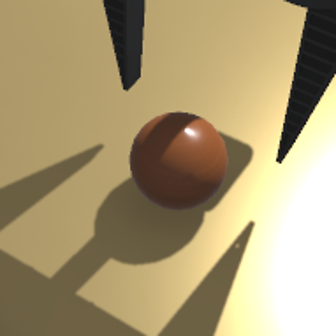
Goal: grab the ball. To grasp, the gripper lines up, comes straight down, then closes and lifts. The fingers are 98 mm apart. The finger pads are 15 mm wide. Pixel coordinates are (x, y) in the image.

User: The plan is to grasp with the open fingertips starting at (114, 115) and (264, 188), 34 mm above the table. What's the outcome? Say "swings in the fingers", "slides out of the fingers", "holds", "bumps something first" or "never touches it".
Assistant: holds
